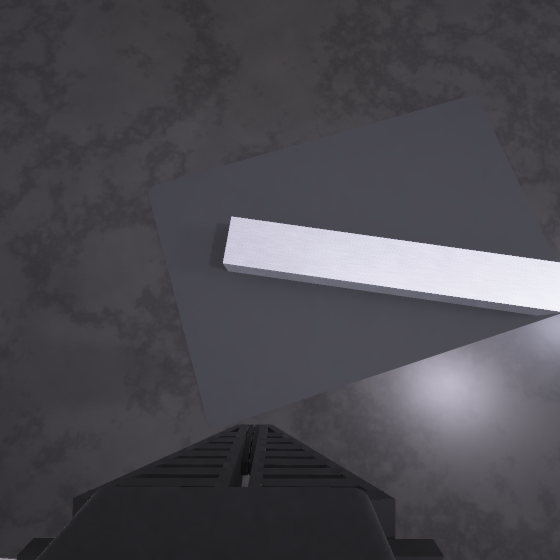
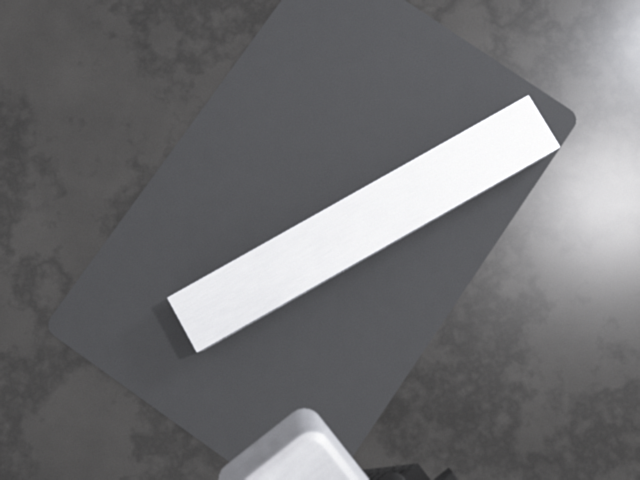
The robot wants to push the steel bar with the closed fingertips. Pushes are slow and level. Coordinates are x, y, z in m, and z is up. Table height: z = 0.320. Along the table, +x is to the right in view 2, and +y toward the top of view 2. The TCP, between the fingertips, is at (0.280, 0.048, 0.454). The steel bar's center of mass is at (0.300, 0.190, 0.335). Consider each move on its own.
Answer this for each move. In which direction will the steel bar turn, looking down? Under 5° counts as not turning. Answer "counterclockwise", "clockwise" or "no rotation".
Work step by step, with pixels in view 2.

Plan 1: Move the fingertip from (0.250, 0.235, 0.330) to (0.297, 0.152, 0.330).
Center of mass: (364, 224)
Path: (290, 159) to (360, 281)
Looking along the push, its line passes 0.021 m right of the center of mass.
Pushing on the right turns it counterclockwise.
Answer: counterclockwise

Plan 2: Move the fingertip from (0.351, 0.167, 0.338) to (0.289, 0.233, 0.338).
Center of mass: (364, 224)
Path: (442, 257) to (347, 160)
Looking along the push, its line passes 0.022 m right of the center of mass.
Pushing on the right turns it counterclockwise.
Answer: counterclockwise

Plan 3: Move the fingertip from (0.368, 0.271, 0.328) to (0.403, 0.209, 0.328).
Center of mass: (364, 224)
Path: (461, 108) to (515, 198)
Looking along the push, its line passes 0.099 m left of the center of mass.
Pushing on the left turns it clockwise.
Answer: clockwise

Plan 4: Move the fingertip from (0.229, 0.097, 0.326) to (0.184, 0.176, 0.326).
Center of mass: (364, 224)
Path: (259, 364) to (194, 245)
Looking along the push, its line passes 0.107 m left of the center of mass.
Pushing on the left turns it clockwise.
Answer: clockwise

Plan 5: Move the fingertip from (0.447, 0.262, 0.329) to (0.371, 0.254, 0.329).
Center of mass: (364, 224)
Path: (576, 121) to (466, 132)
Looking along the push, its line passes 0.057 m right of the center of mass.
Pushing on the right turns it counterclockwise.
Answer: counterclockwise
